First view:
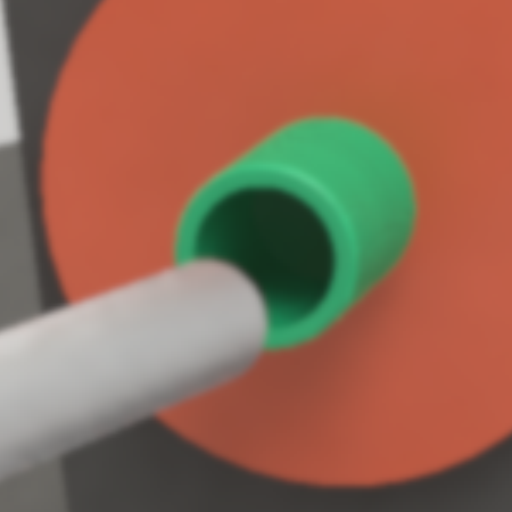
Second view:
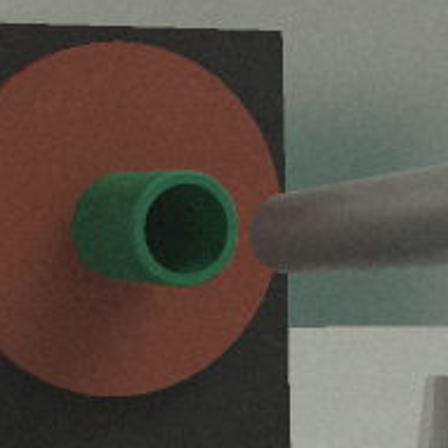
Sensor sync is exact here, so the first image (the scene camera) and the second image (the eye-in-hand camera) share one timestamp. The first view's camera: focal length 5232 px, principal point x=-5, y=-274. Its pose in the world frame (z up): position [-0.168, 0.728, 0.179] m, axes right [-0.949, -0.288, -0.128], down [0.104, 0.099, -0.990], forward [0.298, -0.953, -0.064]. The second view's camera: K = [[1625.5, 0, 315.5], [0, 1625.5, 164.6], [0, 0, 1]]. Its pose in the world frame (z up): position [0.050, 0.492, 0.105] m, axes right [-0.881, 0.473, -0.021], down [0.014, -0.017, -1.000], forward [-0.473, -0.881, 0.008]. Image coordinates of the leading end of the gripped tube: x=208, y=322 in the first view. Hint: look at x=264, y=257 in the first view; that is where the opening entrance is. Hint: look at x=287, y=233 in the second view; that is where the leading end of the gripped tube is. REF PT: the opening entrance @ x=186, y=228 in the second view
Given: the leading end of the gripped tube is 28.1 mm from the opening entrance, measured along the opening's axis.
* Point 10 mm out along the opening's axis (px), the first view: x=237, y=279
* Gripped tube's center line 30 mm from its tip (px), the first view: x=64, y=379
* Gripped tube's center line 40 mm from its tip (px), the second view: x=410, y=219
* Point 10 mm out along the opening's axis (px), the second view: x=215, y=230
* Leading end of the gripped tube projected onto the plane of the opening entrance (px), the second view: x=199, y=229
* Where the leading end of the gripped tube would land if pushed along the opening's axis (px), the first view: x=285, y=257

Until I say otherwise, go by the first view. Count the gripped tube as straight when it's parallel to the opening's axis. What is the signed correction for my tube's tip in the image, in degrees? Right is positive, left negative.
-8°

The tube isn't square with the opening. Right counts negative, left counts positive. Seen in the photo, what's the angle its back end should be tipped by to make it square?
-8°

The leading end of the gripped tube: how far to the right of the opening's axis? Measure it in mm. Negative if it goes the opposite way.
2

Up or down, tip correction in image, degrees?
Up 3°
